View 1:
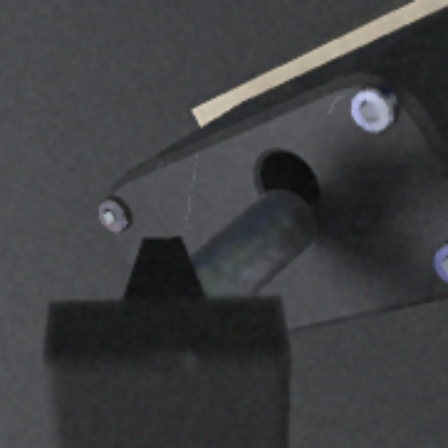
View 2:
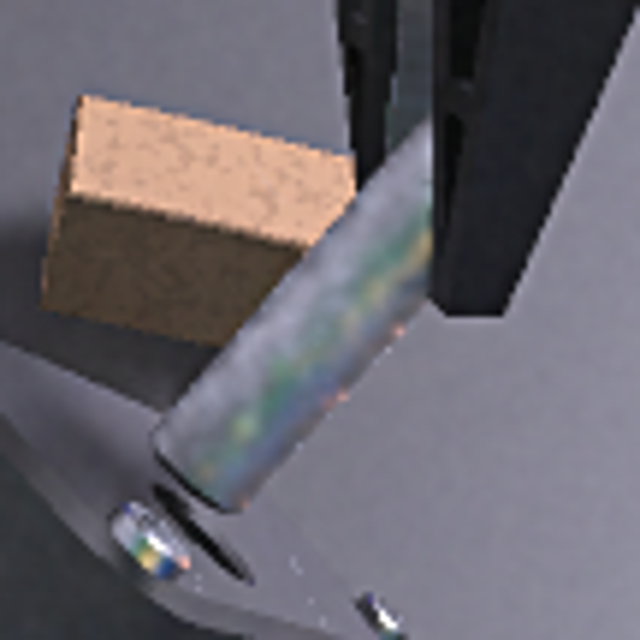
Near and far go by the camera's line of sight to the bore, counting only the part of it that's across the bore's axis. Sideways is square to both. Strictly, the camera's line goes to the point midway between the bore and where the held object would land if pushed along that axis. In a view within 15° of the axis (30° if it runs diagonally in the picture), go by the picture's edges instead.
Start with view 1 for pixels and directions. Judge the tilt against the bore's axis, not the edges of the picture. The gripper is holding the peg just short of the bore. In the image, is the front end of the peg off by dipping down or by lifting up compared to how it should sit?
up

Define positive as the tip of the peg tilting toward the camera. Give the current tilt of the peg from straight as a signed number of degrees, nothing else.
-4

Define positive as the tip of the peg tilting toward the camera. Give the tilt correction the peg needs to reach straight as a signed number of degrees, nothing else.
4

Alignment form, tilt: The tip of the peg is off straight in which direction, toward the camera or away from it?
The tip is off straight by 4° away from the camera.

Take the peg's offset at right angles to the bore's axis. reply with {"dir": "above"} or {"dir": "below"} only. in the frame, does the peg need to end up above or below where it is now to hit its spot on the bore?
{"dir": "above"}

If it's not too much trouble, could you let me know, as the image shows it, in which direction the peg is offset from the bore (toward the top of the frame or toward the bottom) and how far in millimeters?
Toward the bottom of the frame, 4.1 mm

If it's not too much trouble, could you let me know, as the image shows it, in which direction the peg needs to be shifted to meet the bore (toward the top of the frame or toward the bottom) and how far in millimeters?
Toward the top of the frame, 4.1 mm
